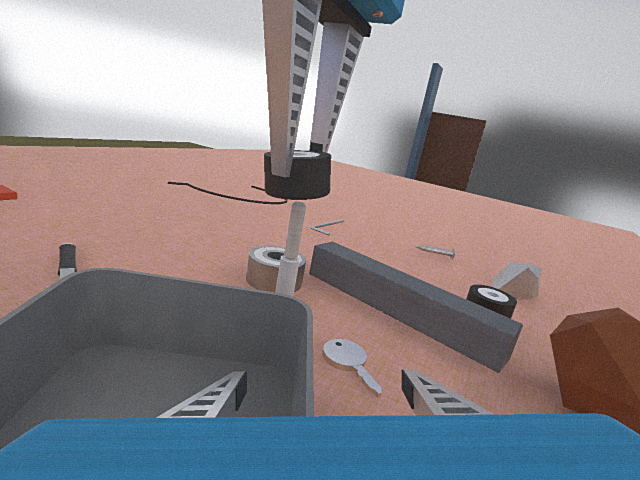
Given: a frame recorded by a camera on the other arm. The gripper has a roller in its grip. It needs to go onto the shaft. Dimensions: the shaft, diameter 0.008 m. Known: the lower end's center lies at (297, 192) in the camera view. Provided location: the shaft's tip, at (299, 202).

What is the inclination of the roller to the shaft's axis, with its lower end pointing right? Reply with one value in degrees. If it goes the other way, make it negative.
9
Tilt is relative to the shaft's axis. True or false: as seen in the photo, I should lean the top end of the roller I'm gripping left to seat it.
False
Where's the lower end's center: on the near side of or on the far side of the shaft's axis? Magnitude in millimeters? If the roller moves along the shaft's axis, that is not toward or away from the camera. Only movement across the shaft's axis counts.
Can't tell exactly from this view: somewhere between 5.0 mm to the near side and 6.0 mm to the far side. I'd look again from closer, or from another side.
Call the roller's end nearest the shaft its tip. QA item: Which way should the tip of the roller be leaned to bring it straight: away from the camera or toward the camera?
The tip should be leaned 2° toward the camera.
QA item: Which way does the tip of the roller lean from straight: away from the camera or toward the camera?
The tip leans 2° away from the camera.
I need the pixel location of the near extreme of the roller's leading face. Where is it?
(296, 200)
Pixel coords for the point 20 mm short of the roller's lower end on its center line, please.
(297, 155)
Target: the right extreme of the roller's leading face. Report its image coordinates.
(330, 193)
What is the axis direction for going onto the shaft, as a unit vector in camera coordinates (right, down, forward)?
[-0.18, 0.94, 0.30]
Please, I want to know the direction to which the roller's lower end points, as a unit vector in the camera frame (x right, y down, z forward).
[-0.02, 0.94, 0.34]
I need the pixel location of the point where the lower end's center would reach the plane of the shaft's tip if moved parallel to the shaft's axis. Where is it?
(296, 202)
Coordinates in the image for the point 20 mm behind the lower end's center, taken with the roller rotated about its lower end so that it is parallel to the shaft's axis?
(303, 155)
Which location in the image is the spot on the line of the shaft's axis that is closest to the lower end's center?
(301, 193)
